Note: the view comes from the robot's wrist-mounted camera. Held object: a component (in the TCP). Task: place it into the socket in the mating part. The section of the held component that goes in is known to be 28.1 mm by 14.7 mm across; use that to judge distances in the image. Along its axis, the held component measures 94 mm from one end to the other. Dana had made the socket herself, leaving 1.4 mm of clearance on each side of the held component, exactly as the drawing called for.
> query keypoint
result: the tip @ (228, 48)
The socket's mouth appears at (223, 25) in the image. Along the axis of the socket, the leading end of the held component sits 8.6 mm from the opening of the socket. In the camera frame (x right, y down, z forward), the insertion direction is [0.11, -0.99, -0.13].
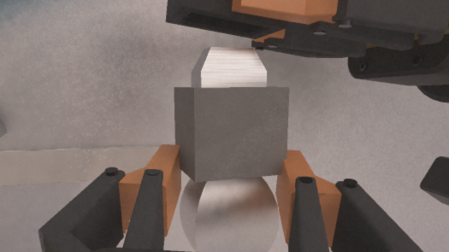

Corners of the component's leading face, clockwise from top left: (203, 49), (211, 46), (253, 48), (244, 50)
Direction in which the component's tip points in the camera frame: [0.00, -0.98, -0.20]
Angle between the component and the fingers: 78 degrees
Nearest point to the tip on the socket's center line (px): (221, 47)
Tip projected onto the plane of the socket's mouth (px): (231, 26)
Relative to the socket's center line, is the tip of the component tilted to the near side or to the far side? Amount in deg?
Near side, 5 degrees
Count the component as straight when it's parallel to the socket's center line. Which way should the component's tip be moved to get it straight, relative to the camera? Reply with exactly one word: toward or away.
away
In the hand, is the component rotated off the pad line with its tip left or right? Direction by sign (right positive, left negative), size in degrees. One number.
-2
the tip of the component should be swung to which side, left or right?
right
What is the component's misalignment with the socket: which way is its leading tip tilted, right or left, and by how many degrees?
Left, 7 degrees
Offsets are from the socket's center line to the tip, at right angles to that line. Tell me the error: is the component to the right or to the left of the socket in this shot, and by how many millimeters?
To the right, 3.1 millimeters
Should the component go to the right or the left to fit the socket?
It should go to the left.
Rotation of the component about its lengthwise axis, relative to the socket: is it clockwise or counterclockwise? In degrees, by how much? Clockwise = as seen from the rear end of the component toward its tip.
0 degrees
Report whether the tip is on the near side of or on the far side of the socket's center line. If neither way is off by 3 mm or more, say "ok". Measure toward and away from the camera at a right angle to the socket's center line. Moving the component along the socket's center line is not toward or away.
ok
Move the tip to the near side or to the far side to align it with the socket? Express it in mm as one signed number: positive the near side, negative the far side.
1.3
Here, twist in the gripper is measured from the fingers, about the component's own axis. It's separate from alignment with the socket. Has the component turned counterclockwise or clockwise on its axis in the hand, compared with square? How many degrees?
Clockwise, 22 degrees
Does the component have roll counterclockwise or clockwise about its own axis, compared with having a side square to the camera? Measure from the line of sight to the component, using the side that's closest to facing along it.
Clockwise
